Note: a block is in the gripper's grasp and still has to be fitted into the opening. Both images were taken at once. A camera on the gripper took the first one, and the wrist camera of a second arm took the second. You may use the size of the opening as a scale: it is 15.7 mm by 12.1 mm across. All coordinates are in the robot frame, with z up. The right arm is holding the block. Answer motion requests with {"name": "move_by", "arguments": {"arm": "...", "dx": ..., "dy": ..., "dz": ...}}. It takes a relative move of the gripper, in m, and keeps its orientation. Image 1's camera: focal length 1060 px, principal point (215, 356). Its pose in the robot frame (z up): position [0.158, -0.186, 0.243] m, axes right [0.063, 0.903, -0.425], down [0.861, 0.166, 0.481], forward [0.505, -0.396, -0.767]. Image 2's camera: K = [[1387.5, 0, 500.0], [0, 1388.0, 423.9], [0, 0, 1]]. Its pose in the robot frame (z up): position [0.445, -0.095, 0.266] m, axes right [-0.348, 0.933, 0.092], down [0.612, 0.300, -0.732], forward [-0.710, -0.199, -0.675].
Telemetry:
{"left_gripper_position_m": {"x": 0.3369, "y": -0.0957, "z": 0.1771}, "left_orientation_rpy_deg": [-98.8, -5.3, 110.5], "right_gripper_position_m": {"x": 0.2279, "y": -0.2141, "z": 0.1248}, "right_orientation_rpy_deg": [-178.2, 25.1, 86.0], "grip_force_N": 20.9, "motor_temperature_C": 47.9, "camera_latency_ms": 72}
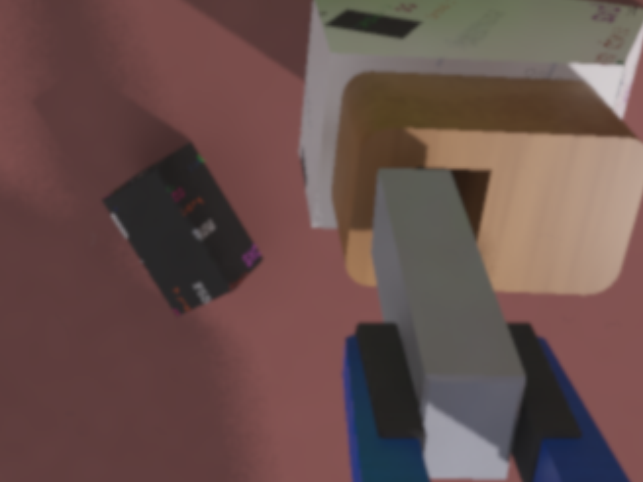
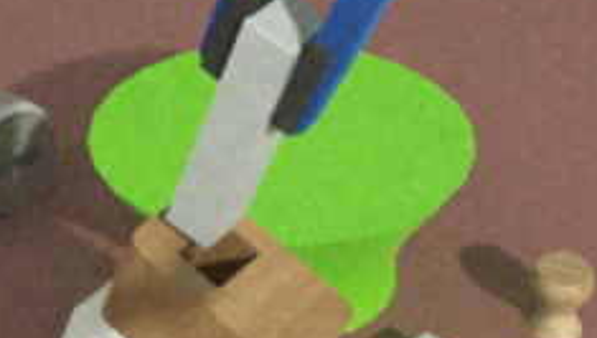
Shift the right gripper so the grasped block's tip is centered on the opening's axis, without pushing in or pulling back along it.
{"name": "move_by", "arguments": {"arm": "right", "dx": 0.0026, "dy": 0.0061, "dz": -0.0030}}

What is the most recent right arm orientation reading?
[-178.2, 25.1, 86.0]
